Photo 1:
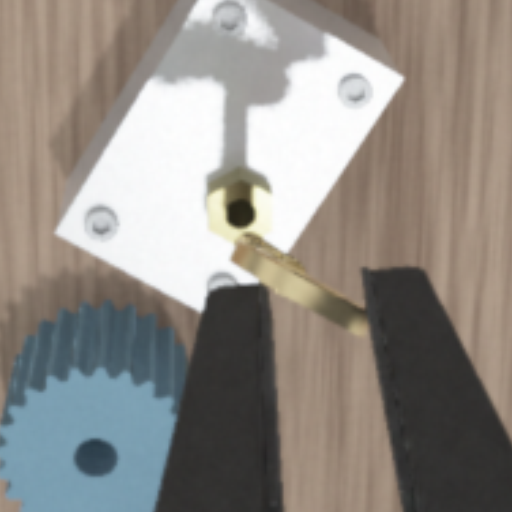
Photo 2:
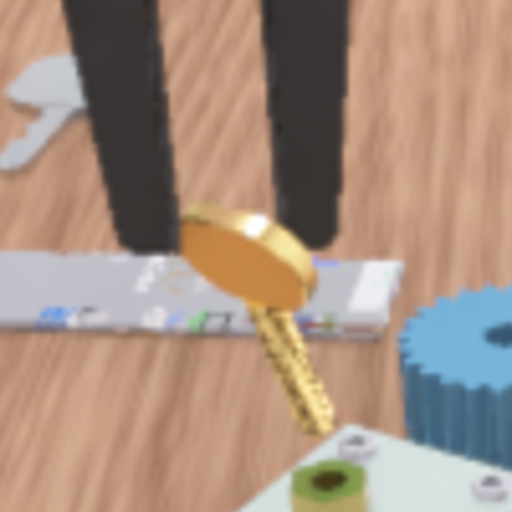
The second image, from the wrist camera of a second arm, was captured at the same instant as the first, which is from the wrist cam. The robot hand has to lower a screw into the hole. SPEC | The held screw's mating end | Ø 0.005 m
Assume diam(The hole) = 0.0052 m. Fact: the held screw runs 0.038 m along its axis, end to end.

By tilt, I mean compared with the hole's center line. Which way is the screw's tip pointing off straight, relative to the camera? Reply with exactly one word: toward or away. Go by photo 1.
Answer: away
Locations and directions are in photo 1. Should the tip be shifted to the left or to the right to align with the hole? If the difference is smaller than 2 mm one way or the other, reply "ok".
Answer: ok
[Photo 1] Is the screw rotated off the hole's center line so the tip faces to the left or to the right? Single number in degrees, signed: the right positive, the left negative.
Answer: -10.6
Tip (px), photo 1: (248, 247)
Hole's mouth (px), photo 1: (240, 214)
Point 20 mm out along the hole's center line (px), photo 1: (248, 277)
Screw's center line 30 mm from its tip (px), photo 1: (298, 285)
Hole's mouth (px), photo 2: (328, 480)
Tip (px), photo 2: (317, 424)
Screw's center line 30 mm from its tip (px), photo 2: (249, 266)
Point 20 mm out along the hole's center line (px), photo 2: (311, 350)
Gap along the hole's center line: 0.79 cm
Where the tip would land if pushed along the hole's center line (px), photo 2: (323, 474)
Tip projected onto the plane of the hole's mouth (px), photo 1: (245, 223)
